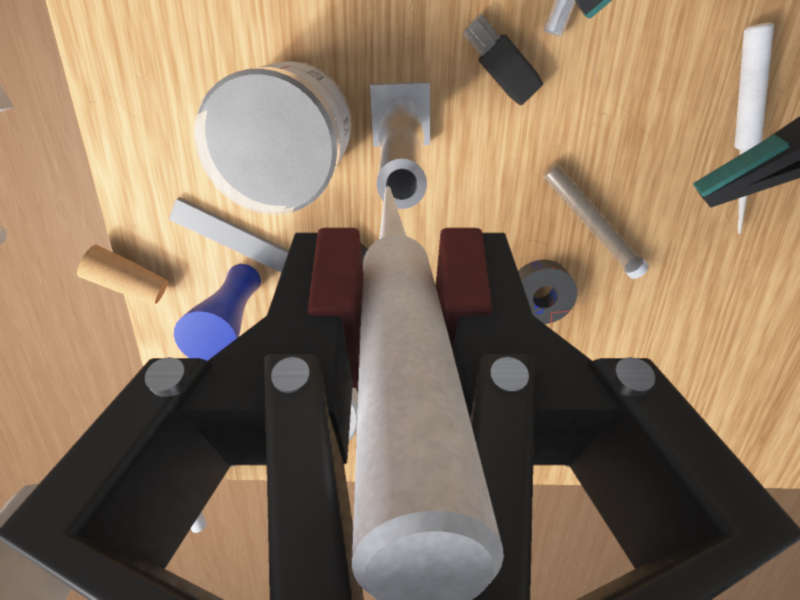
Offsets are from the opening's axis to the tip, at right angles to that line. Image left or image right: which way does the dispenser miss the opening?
Image left
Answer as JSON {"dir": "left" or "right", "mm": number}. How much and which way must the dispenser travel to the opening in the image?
{"dir": "right", "mm": 3.9}
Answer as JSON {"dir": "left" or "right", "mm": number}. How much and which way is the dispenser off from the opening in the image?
{"dir": "left", "mm": 3.9}
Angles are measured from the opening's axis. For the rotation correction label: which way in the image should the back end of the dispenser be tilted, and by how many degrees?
Left, 3°
